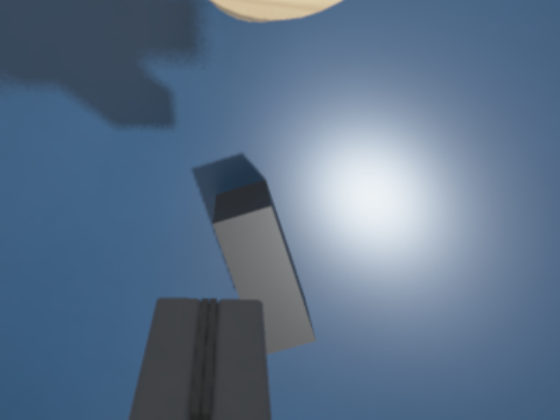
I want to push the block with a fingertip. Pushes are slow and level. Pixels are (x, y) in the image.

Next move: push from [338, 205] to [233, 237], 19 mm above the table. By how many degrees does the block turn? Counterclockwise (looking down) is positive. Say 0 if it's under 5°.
48
